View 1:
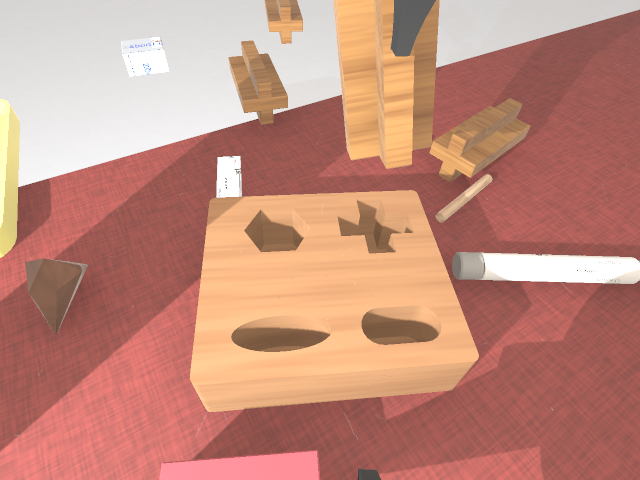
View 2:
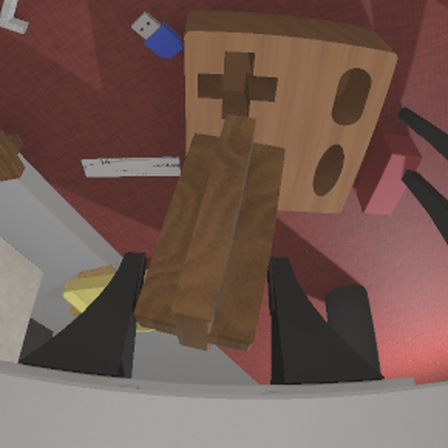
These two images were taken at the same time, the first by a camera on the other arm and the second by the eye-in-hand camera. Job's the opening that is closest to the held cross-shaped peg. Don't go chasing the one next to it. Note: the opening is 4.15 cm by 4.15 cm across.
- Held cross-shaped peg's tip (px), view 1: (388, 149)
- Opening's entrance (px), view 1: (375, 224)
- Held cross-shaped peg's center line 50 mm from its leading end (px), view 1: (386, 33)
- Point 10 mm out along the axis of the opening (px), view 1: (378, 212)
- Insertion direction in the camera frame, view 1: [-0.04, 0.65, 0.76]
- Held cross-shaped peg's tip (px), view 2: (239, 148)
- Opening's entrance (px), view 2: (237, 87)
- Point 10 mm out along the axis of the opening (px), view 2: (238, 97)
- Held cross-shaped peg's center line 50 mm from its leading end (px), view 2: (214, 252)
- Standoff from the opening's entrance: 0.051 m
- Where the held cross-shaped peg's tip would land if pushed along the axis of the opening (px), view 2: (233, 89)
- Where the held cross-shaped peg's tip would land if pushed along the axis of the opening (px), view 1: (372, 222)
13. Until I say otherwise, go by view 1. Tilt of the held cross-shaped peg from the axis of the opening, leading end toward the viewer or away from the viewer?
Toward
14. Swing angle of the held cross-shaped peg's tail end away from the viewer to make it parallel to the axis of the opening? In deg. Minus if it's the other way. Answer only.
-8
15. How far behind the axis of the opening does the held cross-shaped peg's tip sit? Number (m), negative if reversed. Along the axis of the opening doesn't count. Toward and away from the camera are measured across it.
0.001
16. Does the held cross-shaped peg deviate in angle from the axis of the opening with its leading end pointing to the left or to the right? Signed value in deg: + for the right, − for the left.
12
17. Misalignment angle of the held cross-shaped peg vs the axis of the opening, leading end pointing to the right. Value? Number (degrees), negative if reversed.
12
